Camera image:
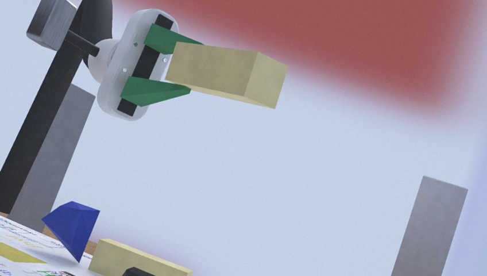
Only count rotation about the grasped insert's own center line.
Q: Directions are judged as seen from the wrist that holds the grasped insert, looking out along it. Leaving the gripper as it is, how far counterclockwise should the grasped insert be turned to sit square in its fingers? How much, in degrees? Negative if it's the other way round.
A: 7

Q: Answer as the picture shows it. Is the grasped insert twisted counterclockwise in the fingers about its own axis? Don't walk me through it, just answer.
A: Yes

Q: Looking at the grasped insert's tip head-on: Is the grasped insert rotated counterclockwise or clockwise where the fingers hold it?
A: Counterclockwise
